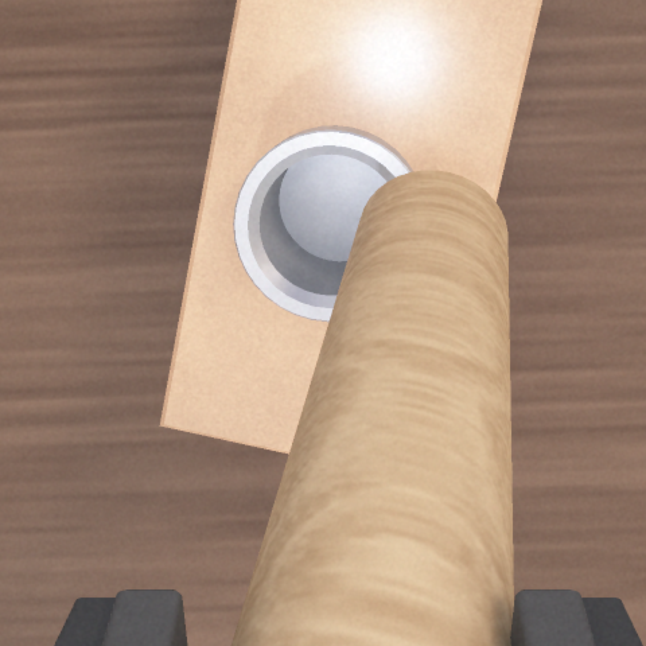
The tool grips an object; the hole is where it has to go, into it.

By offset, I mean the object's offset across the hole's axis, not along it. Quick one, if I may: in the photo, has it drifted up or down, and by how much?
Up, 0.7 mm
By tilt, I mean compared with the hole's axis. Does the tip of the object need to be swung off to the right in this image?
No.
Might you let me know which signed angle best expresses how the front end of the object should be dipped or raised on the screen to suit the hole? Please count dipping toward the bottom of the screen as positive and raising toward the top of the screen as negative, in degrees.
+18°
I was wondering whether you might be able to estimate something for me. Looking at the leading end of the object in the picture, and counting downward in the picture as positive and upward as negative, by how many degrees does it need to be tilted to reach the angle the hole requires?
+18°
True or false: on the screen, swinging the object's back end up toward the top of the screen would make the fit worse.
False
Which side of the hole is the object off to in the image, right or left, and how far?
Right, 19.8 mm
